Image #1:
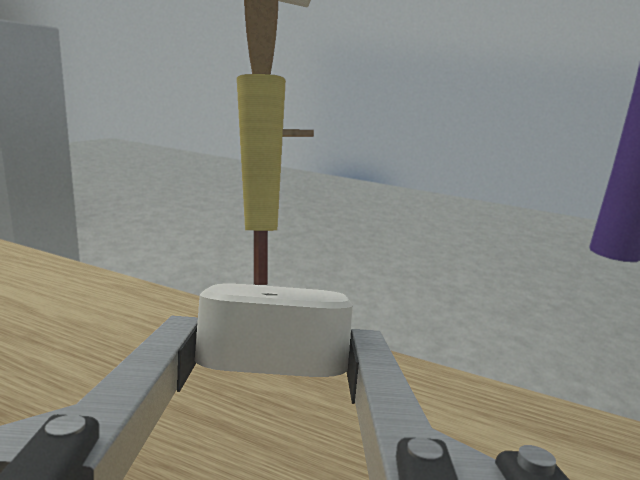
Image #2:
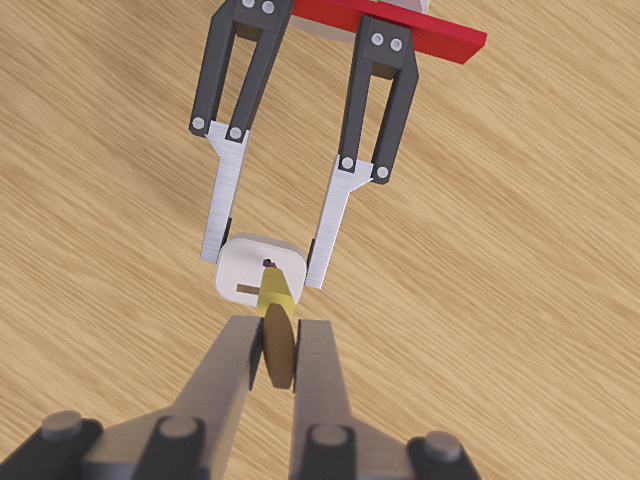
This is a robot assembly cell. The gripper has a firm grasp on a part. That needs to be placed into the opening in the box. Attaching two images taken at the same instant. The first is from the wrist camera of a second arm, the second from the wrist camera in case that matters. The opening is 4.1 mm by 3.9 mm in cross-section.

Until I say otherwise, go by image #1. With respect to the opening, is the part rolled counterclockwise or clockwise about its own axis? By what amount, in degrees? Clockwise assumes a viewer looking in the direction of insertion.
Unclear from this view: somewhere between 14° clockwise and 13° counterclockwise. I'd look again from closer, or from another side.
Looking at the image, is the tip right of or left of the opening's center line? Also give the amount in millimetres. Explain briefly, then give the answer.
Tip at (261, 284), opening at (270, 294)
Gap along the axis ≈ 2.1 mm
Pushed straight in, it lands at (260, 293)
Its miss has a component of 9.6 px left
Scale that way ≈ 4.4 px/mm
Offset = 9.6 / 4.4 = 2.2 mm
Final answer: left, 2.2 mm
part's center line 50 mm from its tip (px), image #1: (261, 65)
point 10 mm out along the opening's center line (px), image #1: (273, 250)
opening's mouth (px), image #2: (267, 263)
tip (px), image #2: (272, 266)
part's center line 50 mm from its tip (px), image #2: (275, 310)
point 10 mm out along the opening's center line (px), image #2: (265, 269)
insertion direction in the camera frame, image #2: [-0.04, -0.18, 0.98]
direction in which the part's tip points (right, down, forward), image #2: [-0.12, -0.20, 0.97]
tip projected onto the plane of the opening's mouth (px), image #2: (272, 264)
